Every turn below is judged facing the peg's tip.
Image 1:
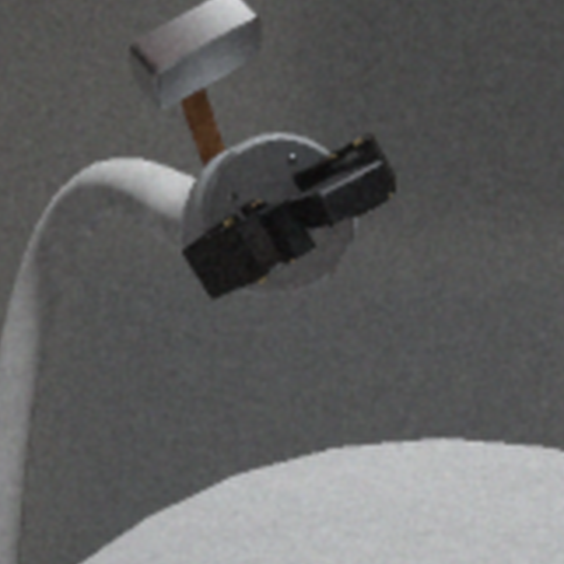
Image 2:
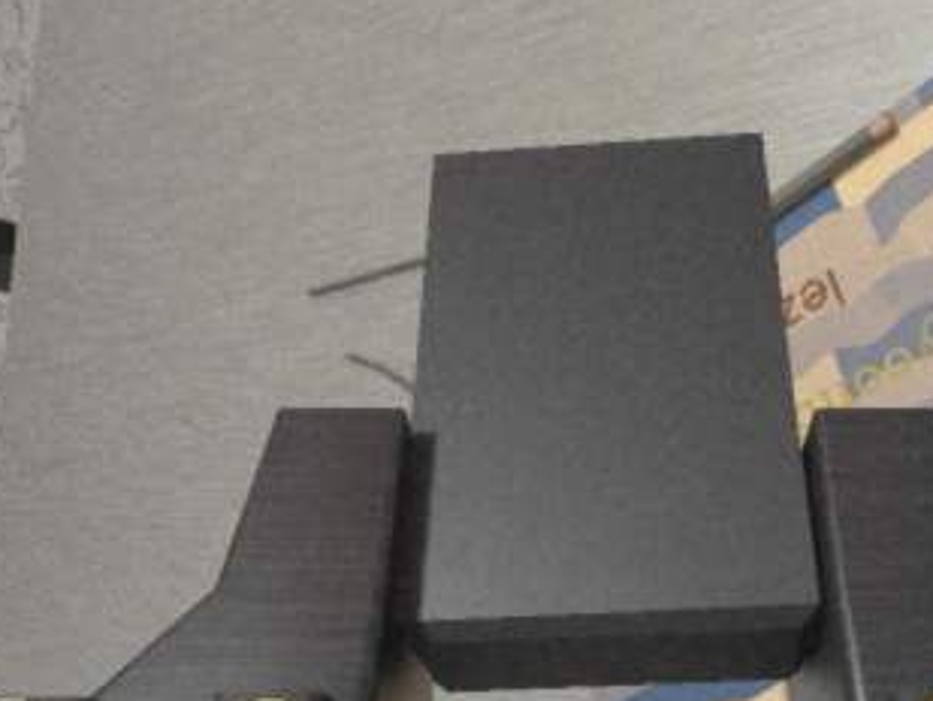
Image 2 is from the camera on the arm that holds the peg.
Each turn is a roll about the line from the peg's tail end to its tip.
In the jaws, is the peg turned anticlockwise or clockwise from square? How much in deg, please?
clockwise, 4°
